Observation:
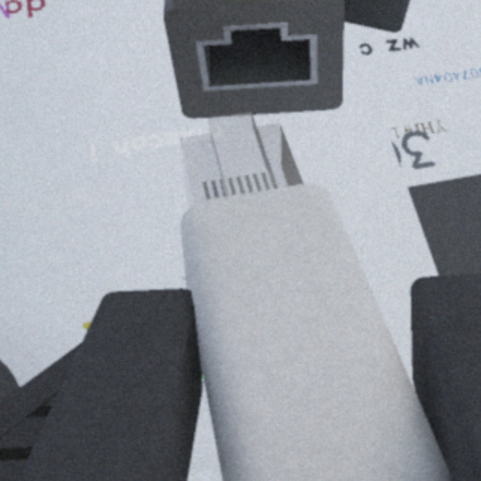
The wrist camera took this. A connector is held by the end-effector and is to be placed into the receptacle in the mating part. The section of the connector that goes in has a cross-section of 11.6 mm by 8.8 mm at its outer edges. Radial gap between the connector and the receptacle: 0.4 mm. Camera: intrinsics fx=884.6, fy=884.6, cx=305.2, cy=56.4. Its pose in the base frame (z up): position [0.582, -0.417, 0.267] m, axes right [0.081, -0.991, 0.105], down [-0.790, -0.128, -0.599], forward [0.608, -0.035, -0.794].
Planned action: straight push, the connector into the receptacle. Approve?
Not yet. Swing the connector's rear end 10.1° left and 16.8° away from the camera, pivoting on its tip. Roll it 3.6° counterclockwise, as seen from its rear end. Shift the connector 3.4 mm right and 5.6 mm towards the camera. Then guide it straight in.
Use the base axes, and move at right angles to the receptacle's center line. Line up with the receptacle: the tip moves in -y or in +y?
-y
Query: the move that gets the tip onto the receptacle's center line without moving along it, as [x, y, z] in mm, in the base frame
[1.0, -2.9, 5.8]
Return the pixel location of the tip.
(231, 152)
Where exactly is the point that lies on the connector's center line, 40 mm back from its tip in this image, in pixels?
(321, 453)
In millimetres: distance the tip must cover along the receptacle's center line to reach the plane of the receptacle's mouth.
8.8 mm
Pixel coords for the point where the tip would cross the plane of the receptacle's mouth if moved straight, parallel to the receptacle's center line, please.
(231, 94)
